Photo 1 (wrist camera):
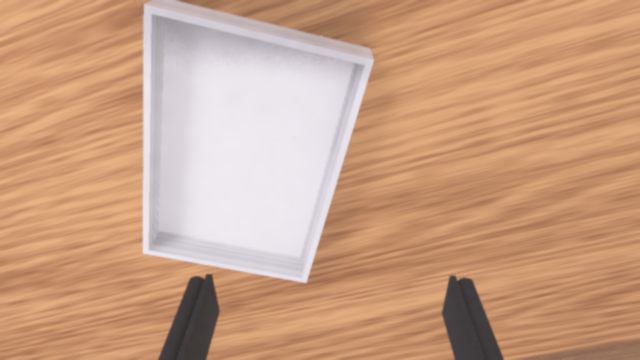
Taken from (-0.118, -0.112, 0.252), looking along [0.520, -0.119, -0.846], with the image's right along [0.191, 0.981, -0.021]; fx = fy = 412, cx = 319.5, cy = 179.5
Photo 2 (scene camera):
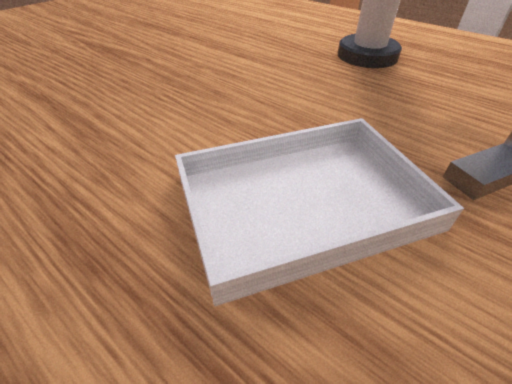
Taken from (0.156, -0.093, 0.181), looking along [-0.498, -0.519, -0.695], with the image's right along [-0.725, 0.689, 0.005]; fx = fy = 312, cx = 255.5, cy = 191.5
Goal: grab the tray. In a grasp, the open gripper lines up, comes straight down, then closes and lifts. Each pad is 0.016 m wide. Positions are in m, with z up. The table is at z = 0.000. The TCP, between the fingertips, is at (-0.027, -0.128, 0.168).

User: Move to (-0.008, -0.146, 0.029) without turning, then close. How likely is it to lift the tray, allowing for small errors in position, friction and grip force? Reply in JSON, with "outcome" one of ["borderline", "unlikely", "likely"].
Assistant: {"outcome": "unlikely"}

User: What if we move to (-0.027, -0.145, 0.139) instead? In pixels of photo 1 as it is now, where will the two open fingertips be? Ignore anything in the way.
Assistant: (189, 236) and (377, 237)
